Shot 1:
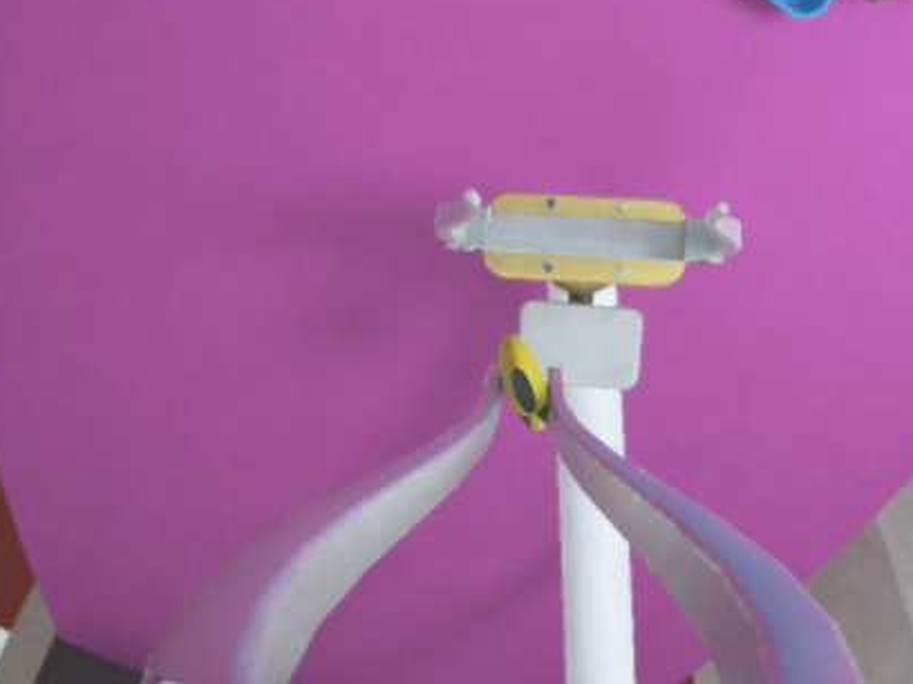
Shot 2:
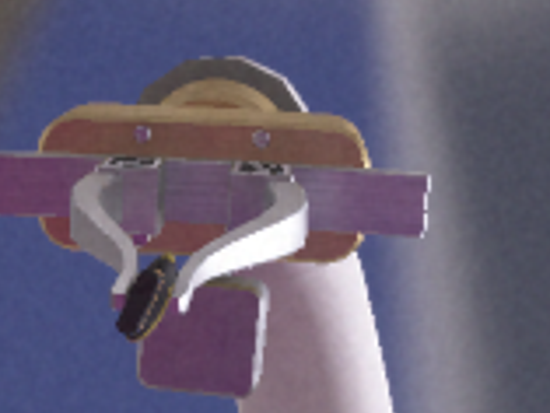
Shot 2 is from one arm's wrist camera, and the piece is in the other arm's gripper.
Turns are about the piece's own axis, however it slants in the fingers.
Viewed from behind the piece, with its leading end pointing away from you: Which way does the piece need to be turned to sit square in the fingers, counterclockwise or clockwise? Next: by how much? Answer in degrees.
Clockwise, 22°
